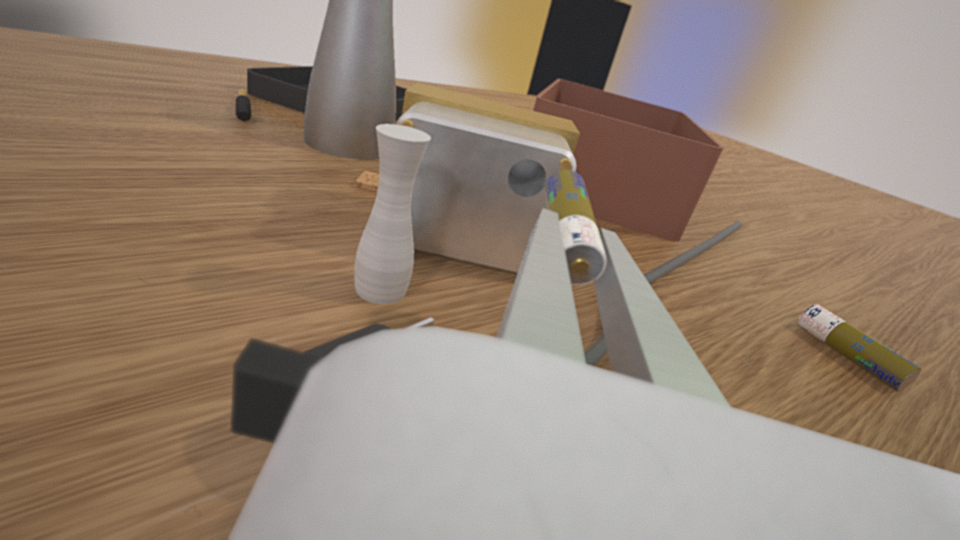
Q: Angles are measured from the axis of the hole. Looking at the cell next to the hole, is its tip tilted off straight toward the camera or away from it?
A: Its tip is tilted off toward the camera.

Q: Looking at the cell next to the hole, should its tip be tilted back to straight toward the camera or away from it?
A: Its tip should be tilted back away from the camera.

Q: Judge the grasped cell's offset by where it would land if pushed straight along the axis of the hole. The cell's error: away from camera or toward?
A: Toward the camera.

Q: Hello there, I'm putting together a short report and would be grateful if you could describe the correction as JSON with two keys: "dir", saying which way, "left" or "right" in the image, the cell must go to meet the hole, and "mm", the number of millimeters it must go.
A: {"dir": "left", "mm": 13.4}

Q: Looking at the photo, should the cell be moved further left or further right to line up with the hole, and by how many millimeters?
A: Further left, 13.4 mm

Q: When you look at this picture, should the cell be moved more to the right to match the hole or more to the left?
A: left

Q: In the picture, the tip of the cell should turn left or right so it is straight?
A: left
